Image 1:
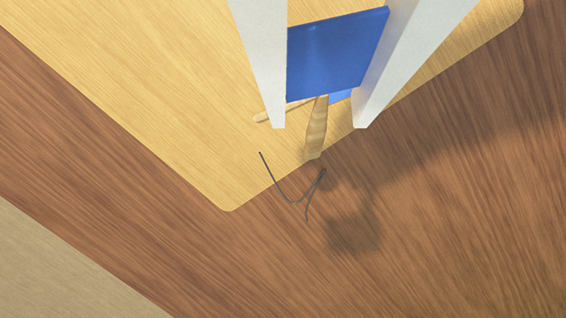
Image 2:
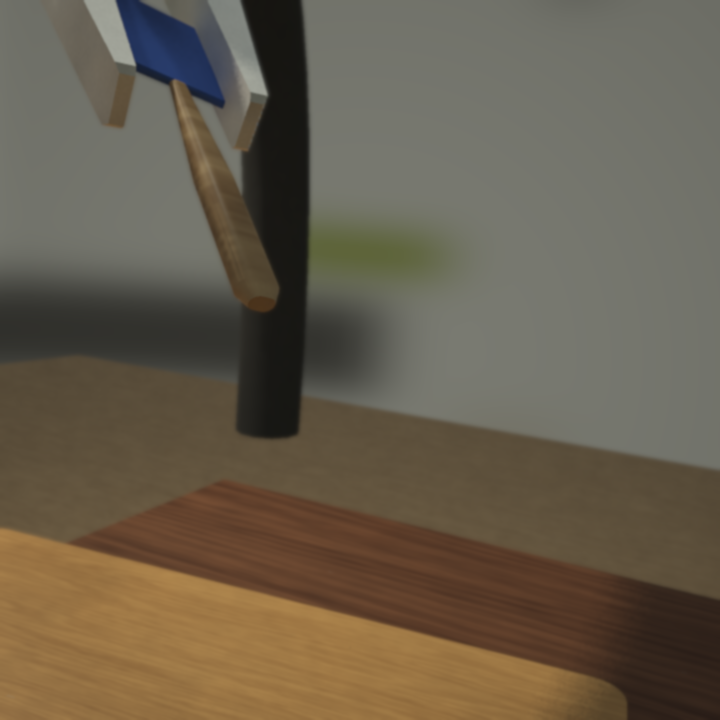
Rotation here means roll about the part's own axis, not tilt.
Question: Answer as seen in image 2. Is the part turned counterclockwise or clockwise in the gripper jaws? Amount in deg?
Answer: 13° clockwise
